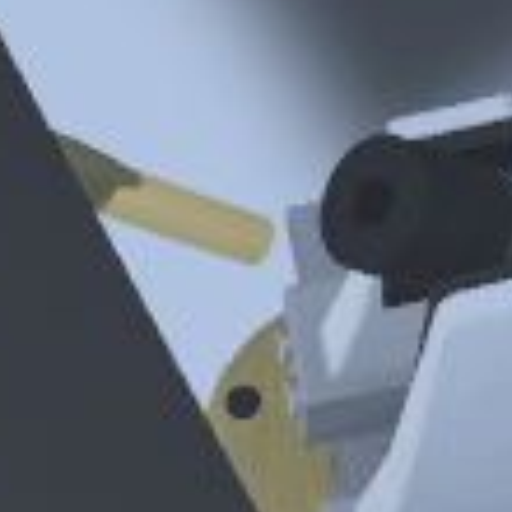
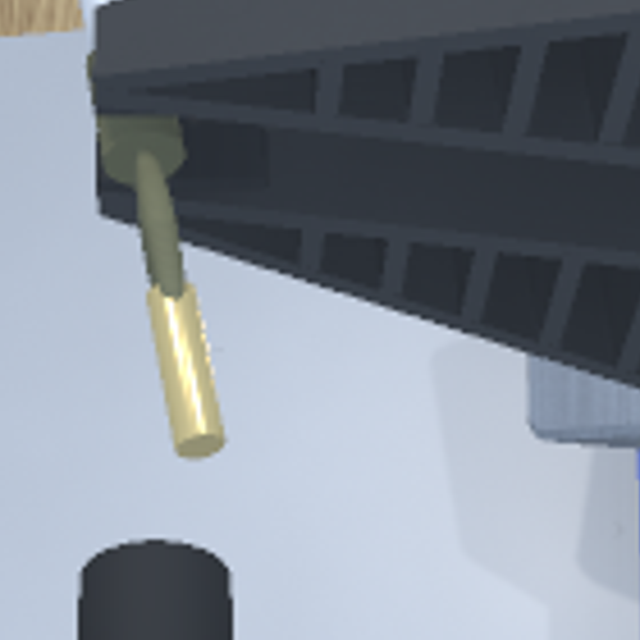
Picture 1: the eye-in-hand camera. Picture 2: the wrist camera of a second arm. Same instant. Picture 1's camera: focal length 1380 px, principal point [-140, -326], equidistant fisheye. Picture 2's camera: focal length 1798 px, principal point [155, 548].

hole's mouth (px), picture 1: [370, 201]
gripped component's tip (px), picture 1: [259, 242]
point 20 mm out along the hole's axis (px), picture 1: [195, 146]
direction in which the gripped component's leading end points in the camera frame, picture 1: [0.90, 0.42, 0.10]
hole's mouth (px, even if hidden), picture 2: [155, 580]
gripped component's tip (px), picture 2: [200, 447]
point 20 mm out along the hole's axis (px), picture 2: [155, 377]
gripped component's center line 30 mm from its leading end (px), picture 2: [141, 144]
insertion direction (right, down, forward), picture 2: [0.00, 0.85, -0.53]
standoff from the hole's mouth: 9.6 mm
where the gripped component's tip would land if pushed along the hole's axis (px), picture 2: [202, 549]
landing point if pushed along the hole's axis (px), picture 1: [340, 263]
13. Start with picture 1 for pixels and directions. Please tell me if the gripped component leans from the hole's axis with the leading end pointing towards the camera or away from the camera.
towards
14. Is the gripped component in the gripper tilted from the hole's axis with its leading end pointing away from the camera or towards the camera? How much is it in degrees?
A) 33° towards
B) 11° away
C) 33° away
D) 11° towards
D
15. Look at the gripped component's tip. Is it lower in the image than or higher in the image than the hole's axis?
lower
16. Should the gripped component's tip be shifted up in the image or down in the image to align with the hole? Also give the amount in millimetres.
up, 5.7 mm
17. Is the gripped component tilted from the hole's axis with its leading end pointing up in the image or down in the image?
down
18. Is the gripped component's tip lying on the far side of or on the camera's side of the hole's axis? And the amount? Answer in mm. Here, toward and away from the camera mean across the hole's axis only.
far side, 1.2 mm
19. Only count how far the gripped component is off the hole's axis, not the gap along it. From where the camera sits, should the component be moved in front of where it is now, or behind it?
in front
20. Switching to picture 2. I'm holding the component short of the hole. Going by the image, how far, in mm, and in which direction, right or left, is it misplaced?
3.7 mm, right
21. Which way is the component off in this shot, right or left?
It's off to the right.
